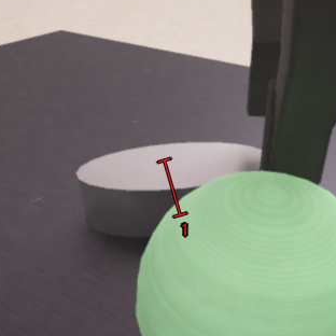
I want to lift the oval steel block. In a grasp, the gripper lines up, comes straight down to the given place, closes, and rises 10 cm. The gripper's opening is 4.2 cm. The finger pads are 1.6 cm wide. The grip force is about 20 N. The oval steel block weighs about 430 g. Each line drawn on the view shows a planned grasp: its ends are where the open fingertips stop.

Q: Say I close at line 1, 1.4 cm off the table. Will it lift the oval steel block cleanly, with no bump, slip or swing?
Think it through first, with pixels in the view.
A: Open fingertips: [164, 160] and [180, 215]
Way in: clear.
The fingers overlap it by 1.0 cm from their tips.
Width at the pads: 3.5 cm
Once gripped, the pads press on it head-on.
Weight: about 430 g
Center of mass: [178, 187], 0.3 cm horizontally from the middle of where it's gripped
The pads can hold that.
Answer: Yes.
